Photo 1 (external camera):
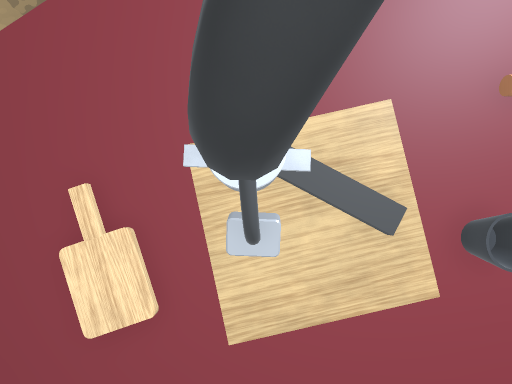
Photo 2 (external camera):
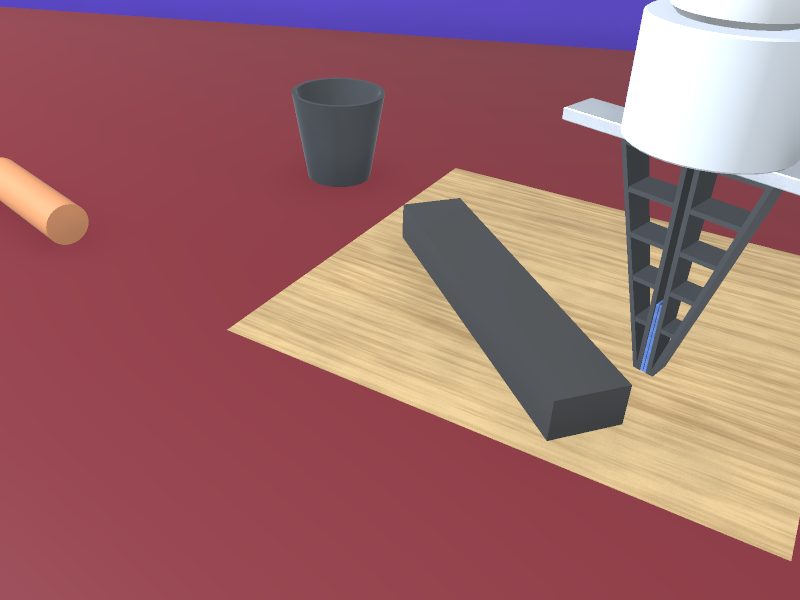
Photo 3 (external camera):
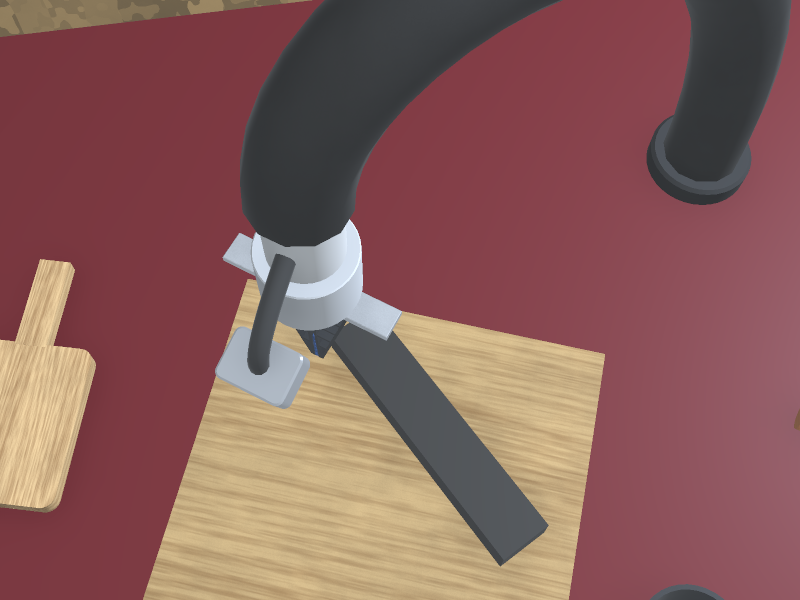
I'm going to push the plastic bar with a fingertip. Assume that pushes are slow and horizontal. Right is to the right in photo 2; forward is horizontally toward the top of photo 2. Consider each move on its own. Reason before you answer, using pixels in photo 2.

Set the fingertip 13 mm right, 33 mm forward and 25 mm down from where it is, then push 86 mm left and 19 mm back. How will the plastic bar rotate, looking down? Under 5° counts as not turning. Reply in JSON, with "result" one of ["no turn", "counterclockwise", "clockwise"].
Center of mass: (495, 296)
Path: (647, 366) to (496, 383)
Looking along the push, its line passes 70 mm left of the center of mass.
Pushing on the left turns it clockwise.
Answer: {"result": "clockwise"}

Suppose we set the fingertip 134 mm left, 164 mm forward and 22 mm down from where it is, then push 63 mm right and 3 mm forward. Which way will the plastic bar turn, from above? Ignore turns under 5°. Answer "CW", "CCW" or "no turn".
Center of mass: (495, 296)
Path: (385, 242) to (475, 242)
Looking along the push, its line passes 80 mm left of the center of mass.
Pushing on the left turns it clockwise.
Answer: CW

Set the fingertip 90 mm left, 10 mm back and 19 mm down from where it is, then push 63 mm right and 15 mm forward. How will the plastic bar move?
Center of mass: (495, 296)
Path: (468, 403) to (587, 388)
Looking along the push, its line passes 89 mm right of the center of mass.
Pushing on the right turns it counterclockwise.
Answer: It slides, and turns counterclockwise by about 15° (seen from above).

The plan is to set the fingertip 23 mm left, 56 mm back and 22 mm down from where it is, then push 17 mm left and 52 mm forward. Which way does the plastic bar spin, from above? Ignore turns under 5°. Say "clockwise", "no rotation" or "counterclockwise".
Center of mass: (495, 296)
Path: (622, 479) to (564, 403)
Looking along the push, its line passes 4 mm left of the center of mass.
That leaves almost no lever to turn it.
Answer: no rotation

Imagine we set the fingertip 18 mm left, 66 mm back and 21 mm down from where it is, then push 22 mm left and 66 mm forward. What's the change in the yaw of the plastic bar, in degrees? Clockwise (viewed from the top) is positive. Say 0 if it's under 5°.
Center of mass: (495, 296)
Path: (640, 494) to (563, 397)
Looking along the push, its line passes 2 mm left of the center of mass.
That leaves almost no lever to turn it.
Answer: 0

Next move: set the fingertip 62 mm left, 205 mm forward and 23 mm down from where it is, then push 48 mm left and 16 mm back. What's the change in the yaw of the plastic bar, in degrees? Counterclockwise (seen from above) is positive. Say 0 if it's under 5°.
Center of mass: (495, 296)
Path: (484, 219) to (420, 227)
Looking along the push, its line passes 110 mm right of the center of mass.
Pushing on the right turns it counterclockwise.
Answer: 13

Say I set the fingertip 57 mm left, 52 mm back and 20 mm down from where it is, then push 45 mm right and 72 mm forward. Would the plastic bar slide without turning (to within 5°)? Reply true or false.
Center of mass: (495, 296)
Path: (548, 467) to (610, 372)
Looking along the push, its line passes 83 mm right of the center of mass.
Pushing on the right turns it counterclockwise.
Answer: false
